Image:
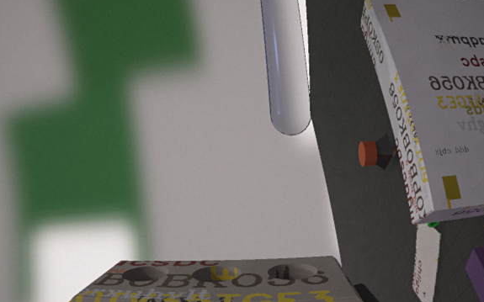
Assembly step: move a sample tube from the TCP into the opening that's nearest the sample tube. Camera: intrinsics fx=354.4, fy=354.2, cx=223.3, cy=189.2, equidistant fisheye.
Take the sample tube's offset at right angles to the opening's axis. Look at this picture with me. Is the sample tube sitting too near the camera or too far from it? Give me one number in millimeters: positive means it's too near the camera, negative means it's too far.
-4.3 mm
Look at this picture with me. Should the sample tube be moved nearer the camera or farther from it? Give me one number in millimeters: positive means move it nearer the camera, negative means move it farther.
+4.3 mm
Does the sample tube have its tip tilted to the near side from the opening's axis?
yes
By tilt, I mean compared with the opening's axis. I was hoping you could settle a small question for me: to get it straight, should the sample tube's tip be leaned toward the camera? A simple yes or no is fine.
No
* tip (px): [292, 134]
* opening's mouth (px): [292, 271]
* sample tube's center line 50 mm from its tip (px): [280, 8]
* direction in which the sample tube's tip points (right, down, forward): [0.04, 1.00, -0.03]
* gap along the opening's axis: 47.4 mm
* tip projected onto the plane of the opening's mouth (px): [296, 267]
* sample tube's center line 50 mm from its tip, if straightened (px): [280, 0]
